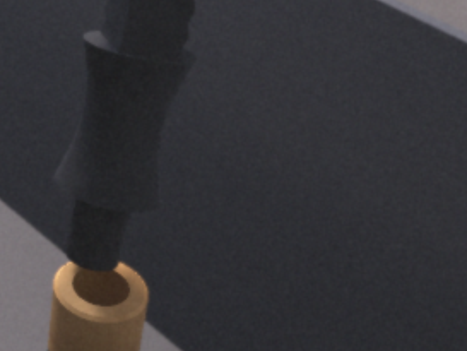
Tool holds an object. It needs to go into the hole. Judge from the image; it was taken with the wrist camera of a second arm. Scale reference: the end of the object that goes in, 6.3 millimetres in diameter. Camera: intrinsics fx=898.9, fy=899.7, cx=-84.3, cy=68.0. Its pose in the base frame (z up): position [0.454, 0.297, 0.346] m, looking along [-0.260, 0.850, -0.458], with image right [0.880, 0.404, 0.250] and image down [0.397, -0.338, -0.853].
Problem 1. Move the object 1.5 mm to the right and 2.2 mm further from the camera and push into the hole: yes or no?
No. That move goes the wrong way. Tilt the object's back end 5 degrees to the left and 15 degrees nearer to the camera, pivoting on its tip. Move the object 1.5 mm to the right and 2.2 mm nearer to the camera. Then slide it straight in.

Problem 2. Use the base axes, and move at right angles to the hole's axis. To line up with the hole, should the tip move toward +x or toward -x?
+x

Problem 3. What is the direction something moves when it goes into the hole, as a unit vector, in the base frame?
[0.22, 0.12, -0.97]

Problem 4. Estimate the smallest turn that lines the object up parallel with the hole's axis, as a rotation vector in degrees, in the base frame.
[16, -3, 3]

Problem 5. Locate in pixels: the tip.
(91, 258)

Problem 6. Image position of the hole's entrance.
(100, 286)

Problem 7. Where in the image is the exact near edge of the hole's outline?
(98, 305)

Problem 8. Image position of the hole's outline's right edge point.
(129, 290)

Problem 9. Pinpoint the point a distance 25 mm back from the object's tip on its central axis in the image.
(138, 51)

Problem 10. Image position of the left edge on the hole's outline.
(72, 281)

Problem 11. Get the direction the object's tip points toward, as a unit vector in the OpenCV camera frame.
[-0.15, 0.95, 0.27]

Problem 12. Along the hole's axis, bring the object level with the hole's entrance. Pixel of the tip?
(89, 271)
